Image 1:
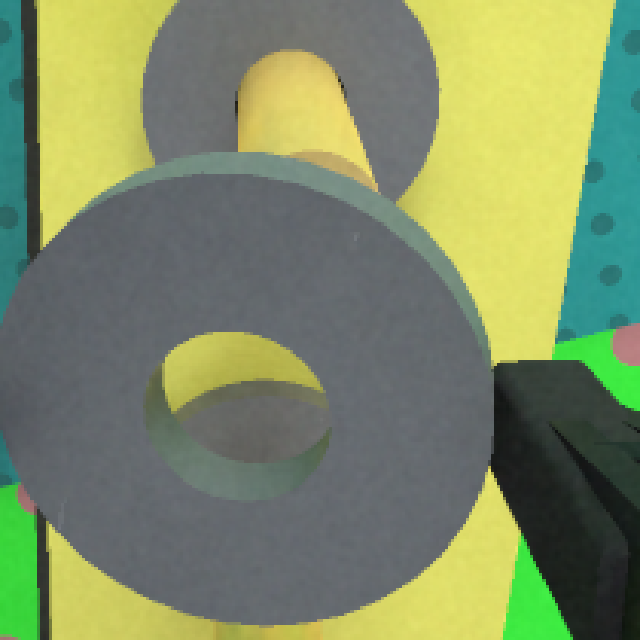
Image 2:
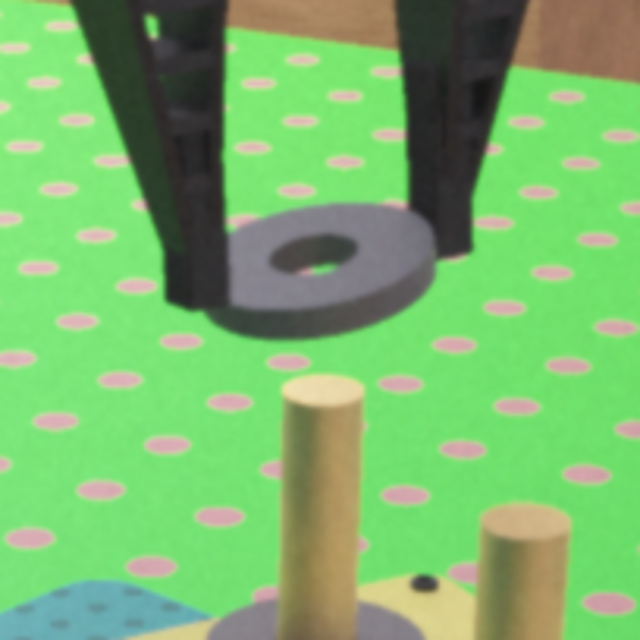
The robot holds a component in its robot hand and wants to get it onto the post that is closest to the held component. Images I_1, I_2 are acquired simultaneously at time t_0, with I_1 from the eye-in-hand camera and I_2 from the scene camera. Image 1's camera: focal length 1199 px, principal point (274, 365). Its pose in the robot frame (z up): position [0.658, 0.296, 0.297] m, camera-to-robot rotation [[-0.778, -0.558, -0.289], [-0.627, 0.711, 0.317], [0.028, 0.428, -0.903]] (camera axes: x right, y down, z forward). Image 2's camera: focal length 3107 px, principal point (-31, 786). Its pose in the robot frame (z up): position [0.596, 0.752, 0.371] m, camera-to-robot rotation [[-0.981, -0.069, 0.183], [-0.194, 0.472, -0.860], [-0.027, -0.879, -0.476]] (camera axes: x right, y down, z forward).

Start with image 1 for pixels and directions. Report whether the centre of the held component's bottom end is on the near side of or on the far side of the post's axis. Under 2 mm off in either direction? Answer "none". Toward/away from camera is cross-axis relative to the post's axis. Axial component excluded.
far side
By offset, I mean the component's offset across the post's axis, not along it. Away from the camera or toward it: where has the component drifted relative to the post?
Away from it
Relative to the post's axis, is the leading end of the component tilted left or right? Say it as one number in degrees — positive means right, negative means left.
10.9
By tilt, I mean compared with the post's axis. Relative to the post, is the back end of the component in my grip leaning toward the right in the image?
No
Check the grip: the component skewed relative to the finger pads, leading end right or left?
right
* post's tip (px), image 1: (311, 222)
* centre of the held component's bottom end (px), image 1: (250, 385)
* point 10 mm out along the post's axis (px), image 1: (318, 264)
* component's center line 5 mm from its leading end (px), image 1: (237, 417)
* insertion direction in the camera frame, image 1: [-0.03, -0.43, 0.90]
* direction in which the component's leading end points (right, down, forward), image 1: [0.16, -0.42, 0.89]
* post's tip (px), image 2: (323, 390)
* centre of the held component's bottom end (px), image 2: (318, 287)
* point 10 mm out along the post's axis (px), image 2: (325, 326)
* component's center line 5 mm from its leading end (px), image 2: (313, 255)
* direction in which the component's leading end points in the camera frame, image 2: [0.19, 0.82, 0.54]
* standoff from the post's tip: 18.7 mm
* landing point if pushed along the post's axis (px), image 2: (314, 409)
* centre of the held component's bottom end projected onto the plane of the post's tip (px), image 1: (248, 288)
